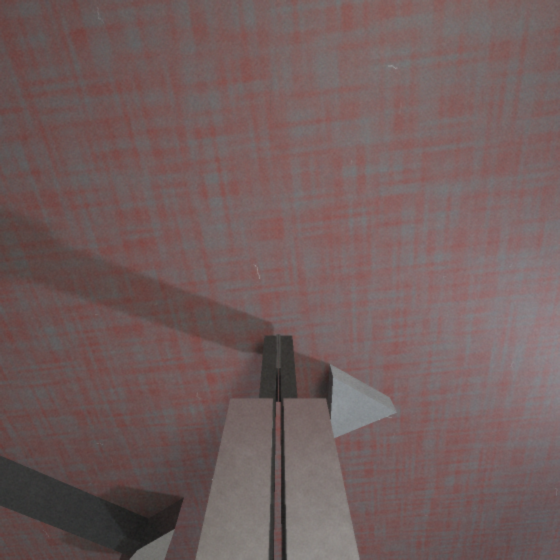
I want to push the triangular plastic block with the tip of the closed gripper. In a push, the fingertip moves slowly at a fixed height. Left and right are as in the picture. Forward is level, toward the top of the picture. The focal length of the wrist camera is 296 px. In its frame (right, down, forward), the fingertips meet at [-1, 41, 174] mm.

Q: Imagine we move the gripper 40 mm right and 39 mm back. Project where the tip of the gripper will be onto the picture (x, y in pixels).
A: [341, 402]

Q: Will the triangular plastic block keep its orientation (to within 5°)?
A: Yes
